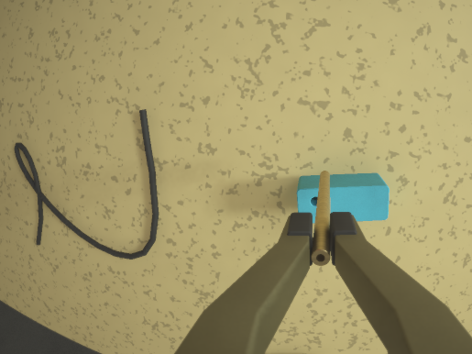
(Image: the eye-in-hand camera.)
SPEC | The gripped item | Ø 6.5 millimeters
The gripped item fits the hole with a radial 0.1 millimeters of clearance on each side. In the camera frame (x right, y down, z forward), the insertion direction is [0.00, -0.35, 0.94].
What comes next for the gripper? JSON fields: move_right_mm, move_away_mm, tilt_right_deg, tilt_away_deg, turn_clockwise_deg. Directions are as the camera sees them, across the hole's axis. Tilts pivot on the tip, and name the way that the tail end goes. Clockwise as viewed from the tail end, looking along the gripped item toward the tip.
{"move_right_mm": -7.6, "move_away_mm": 20.1, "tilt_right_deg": 3, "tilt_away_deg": 0, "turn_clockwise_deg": 0}
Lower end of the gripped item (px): [325, 175]
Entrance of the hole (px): [315, 201]
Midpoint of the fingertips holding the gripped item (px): [321, 228]
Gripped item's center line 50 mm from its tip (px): [323, 201]
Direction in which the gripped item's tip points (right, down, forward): [0.05, -0.35, 0.94]
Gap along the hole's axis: 6.7 mm
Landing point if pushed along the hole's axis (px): [324, 172]
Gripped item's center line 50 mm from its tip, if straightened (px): [328, 201]
